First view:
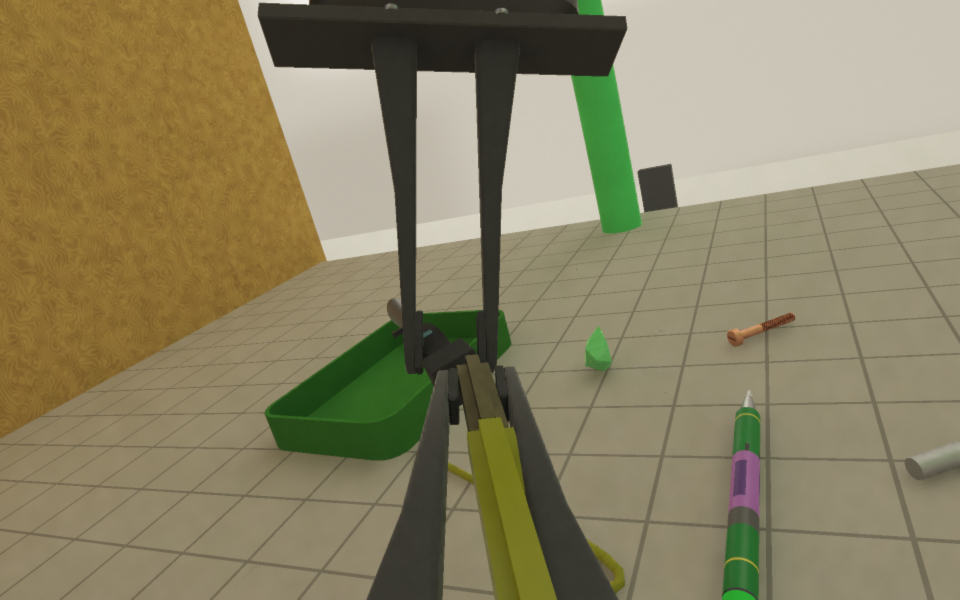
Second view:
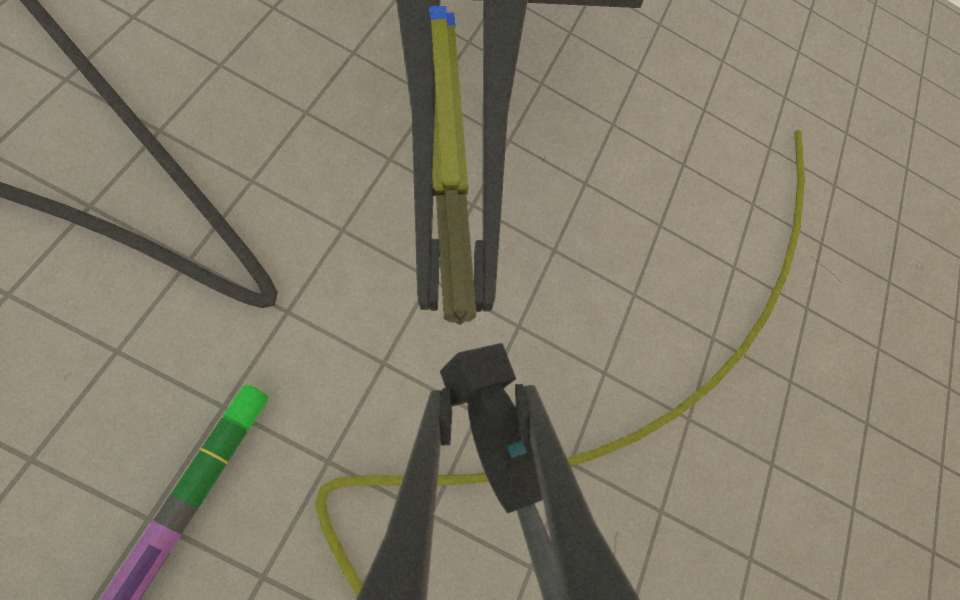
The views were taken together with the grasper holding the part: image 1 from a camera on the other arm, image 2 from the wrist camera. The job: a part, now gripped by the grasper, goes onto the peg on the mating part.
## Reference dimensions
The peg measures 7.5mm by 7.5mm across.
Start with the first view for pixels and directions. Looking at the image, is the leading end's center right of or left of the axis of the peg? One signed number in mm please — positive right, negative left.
-3.0

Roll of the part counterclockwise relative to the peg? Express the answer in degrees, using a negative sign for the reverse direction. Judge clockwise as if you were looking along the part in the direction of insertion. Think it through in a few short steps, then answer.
Across its leading end, its midline runs from x=441, y=392 to x=483, y=367
Matched to the peg, that would run from x=438, y=385 to x=485, y=375
So it's rolled about 21° clockwise
Final answer: -21

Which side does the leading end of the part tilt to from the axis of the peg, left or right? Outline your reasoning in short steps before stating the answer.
Leading end at x=462, y=380
50 mm back along its center line: x=409, y=324
If it were straight, that would be at x=449, y=317
The difference has a component of 40.3 px left
At about 3.09 px/mm, that's 40.3 / 3.09 = 13.0 mm
Its back end leans asin(13.0 / 50) = 15° that way, so its leading end points right
Final answer: Right

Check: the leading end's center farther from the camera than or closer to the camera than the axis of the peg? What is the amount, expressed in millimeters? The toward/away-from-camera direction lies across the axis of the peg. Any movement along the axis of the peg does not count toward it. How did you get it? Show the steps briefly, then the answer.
The first view: leading end at x=462, y=380, peg at x=472, y=367
The second view: leading end at x=470, y=356, peg at x=460, y=321
Let g be the gap along the axis, d the offset away from the first view's camera, and s the offset to the right in the first view
s ≈ -3.0 mm
In the first view it looks -2.5 mm out along the axis: 0.4 g - 0.92 d - 0.02 s = -2.5
In the second view it looks 8.4 mm out along the axis: 0.95 g + 0.32 d - 0.07 s = 8.4
Solving: g = 6.7 mm, d = 5.7 mm
Final answer: Farther, 5.7 mm

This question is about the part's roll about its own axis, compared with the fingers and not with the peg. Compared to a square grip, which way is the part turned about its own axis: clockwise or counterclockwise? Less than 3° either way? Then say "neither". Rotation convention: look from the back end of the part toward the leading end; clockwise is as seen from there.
Clockwise
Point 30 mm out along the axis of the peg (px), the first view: x=461, y=326
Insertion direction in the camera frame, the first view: [0.11, 0.29, -0.95]
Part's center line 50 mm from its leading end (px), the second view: x=550, y=575
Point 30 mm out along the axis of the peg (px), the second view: x=470, y=455
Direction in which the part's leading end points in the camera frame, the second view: [-0.34, -0.89, 0.31]
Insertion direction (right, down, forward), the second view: [-0.08, -0.93, 0.35]
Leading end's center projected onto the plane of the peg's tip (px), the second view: x=468, y=329
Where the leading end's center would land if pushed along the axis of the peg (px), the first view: x=464, y=391

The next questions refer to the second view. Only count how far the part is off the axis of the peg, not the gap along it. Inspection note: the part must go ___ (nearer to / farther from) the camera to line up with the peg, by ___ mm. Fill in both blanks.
Nearer to, 6.2 mm
